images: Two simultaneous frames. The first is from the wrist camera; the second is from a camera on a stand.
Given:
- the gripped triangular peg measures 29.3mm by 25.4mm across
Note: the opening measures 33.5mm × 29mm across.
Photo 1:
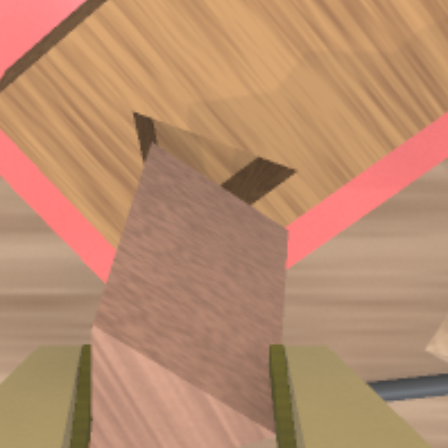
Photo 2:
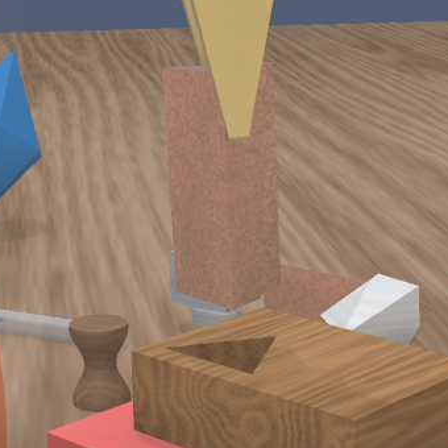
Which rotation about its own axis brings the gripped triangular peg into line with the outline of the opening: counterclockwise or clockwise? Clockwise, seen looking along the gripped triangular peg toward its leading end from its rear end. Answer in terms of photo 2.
Counterclockwise
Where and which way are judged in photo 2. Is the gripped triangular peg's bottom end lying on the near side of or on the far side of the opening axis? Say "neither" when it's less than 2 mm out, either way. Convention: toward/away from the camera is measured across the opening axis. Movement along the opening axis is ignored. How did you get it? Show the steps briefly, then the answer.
Photo 2: leading end at [230, 295], opening at [231, 352]
Photo 1: leading end at [195, 221], opening at [198, 185]
Let g be the gap along the axis, d the offset away from photo 2's camera, and s the offset to the right in photo 2
s ≈ 0.0 mm
In photo 2 it looks 15.6 mm out along the axis: 0.95 g + 0.32 d = 15.6
In photo 1 it looks 0.1 mm across the axis (right is positive): -1.0 d + 0.01 s = 0.1
Solving: g = 16.5 mm, d = -0.1 mm
Answer: neither
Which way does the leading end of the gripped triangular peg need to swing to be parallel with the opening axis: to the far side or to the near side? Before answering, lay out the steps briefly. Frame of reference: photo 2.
If it were straight, the gripped triangular peg would be seen about 74° from end-on
It's seen about 76° from end-on
Its rear end leans 76 - 74 = 2° to the far side, so its leading end points to the near side
Answer: Far side
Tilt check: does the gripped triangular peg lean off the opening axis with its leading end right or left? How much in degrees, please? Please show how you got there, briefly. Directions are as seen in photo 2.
Leading end at [230, 295]
30 mm back along its center line: [224, 185]
If it were straight, that would be at [229, 186]
The difference has a component of 4.4 px left
At about 3.76 px/mm, that's 4.4 / 3.76 = 1.2 mm
Its rear end leans asin(1.2 / 30) = 2° that way, so its leading end points right
Answer: 2° right
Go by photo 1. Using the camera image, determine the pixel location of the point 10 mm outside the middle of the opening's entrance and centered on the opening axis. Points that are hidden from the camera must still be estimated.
[196, 206]
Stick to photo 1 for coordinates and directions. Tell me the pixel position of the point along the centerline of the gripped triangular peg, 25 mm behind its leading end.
[180, 290]
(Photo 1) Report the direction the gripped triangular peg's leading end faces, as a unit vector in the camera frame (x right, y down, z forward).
[0.10, -0.52, 0.85]
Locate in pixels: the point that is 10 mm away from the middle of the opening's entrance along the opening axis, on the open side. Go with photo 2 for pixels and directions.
[230, 317]
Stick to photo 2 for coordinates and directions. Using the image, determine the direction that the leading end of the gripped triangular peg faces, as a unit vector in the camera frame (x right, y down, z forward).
[0.05, 0.95, 0.32]
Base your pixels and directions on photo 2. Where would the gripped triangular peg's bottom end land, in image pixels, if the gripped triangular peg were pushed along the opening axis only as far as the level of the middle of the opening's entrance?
[231, 352]
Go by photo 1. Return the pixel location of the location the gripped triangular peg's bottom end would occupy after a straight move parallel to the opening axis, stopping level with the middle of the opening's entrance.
[199, 185]
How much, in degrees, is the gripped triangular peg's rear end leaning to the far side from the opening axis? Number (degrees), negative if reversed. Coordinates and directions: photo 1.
2
